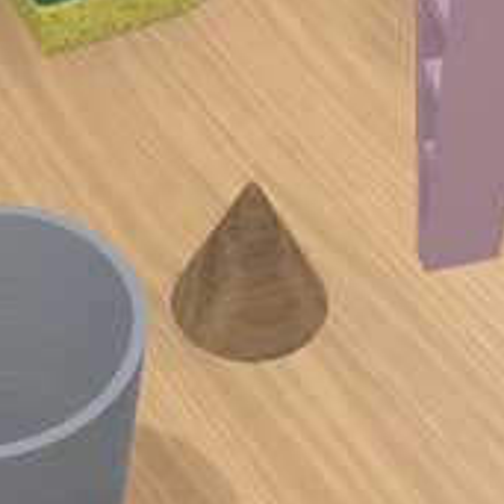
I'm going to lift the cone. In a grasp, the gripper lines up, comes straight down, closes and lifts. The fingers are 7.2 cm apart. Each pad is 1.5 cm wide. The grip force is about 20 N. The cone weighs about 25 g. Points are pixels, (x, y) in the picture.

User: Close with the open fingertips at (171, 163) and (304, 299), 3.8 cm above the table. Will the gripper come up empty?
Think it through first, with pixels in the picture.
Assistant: Way in: clear.
The fingers overlap it by 1.7 cm from their tips.
Width at the pads: 1.7 cm
Once gripped, the pads press on it about 25° from head-on.
Weight: about 25 g
Center of mass: (250, 271), 0.3 cm horizontally from the middle of where it's gripped
The pads can hold that.
Answer: No
